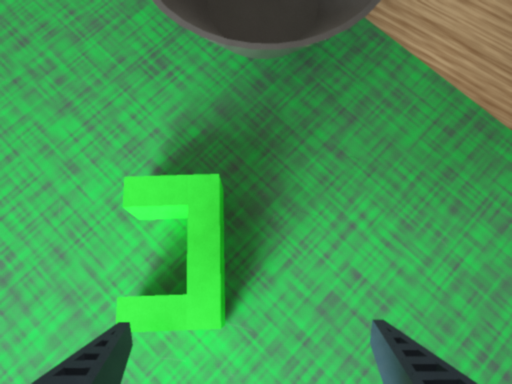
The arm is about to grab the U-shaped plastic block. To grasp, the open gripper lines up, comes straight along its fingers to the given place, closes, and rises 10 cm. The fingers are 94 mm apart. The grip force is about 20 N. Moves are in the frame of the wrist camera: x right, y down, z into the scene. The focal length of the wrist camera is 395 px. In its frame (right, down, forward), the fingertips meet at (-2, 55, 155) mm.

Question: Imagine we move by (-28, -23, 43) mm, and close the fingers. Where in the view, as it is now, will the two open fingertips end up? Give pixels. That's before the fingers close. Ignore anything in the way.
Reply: (103, 256) and (290, 255)

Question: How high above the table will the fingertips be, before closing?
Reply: 19 mm

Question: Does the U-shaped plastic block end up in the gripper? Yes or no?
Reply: Yes

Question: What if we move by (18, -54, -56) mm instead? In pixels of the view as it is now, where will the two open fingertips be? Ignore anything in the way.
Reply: (133, 197) and (507, 194)

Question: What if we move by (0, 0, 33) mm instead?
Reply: (153, 308) and (350, 306)

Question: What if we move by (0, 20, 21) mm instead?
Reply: (146, 362) and (357, 360)

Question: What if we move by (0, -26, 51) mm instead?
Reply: (162, 248) and (342, 247)
